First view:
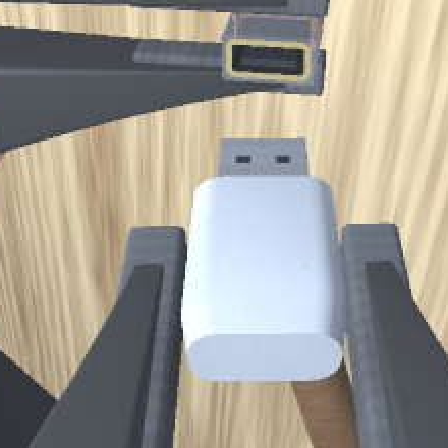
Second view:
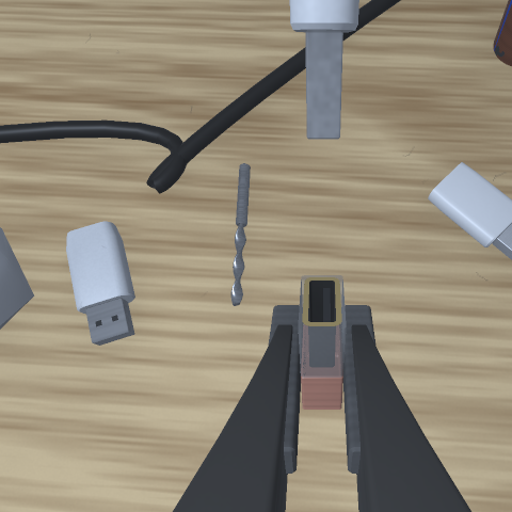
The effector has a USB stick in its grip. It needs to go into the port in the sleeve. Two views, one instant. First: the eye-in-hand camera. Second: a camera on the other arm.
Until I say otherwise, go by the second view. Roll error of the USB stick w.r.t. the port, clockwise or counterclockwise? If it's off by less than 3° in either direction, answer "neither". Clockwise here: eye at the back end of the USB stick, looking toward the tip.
neither
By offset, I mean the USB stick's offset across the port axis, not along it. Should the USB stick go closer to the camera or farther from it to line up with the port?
Closer
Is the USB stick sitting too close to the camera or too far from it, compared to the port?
Too far
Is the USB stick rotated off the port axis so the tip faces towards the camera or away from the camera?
towards
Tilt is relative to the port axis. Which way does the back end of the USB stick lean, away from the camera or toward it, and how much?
Away from the camera, 8 degrees.
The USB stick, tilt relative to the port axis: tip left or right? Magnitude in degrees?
0°
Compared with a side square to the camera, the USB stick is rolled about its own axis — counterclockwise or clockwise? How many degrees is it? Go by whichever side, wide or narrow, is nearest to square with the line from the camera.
counterclockwise, 1°
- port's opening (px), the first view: (268, 60)
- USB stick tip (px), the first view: (263, 151)
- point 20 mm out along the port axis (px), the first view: (251, 117)
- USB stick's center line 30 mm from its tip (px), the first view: (264, 292)
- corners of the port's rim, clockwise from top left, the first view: (231, 44), (305, 48), (303, 76), (232, 71)
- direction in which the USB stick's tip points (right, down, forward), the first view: [-0.01, -0.64, 0.77]
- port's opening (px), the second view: (322, 300)
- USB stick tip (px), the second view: (322, 131)
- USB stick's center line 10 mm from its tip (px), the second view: (323, 49)
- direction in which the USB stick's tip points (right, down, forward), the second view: [-0.01, 0.83, 0.56]
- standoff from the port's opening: 29.3 mm
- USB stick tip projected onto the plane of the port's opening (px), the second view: (322, 290)
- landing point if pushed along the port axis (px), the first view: (285, 61)
